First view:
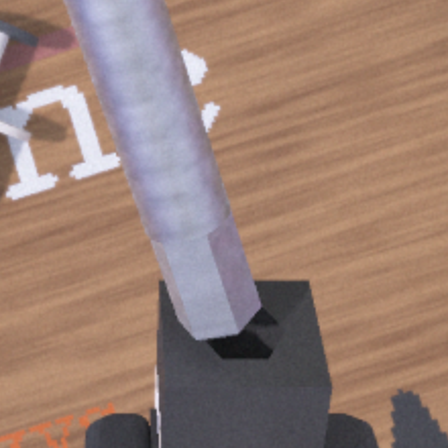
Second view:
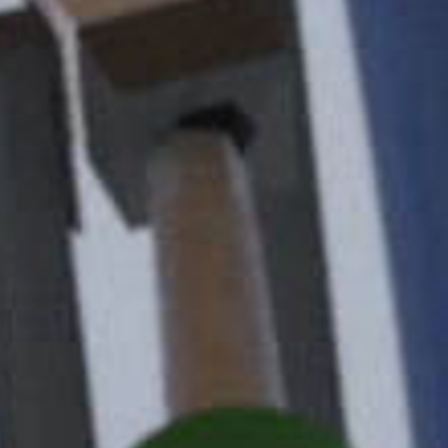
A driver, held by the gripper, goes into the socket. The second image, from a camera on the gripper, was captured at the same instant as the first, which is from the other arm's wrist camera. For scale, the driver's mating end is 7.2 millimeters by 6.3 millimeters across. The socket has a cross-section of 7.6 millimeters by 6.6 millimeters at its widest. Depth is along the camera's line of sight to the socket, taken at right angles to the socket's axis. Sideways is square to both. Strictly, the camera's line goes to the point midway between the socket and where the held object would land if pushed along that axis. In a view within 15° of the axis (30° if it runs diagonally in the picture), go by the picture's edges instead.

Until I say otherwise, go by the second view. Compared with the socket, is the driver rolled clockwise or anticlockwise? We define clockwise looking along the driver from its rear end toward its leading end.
Clockwise

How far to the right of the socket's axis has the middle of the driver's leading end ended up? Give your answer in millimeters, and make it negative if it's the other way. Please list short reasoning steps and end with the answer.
Leading end at (196, 167), socket at (209, 142)
Gap along the axis ≈ 1.9 mm
Pushed straight in, it lands at (186, 153)
Its miss has a component of 25.1 px to the left
Scale that way ≈ 13.68 px/mm
Offset = 25.1 / 13.68 = 1.8 mm
So: -1.8

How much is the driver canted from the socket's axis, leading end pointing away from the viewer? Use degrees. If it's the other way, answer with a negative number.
17

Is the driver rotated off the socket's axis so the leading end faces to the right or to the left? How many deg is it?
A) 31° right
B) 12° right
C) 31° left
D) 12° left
B
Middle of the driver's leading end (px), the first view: (221, 317)
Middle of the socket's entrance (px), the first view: (241, 330)
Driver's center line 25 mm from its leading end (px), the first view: (132, 53)
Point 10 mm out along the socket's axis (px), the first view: (248, 240)
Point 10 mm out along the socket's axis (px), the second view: (263, 221)
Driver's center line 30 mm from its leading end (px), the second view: (223, 396)
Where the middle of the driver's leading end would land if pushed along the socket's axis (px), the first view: (219, 333)

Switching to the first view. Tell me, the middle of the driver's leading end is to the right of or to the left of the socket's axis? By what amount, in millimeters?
Left, 1.8 mm

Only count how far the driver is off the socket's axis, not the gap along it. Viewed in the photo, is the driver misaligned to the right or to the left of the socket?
Left
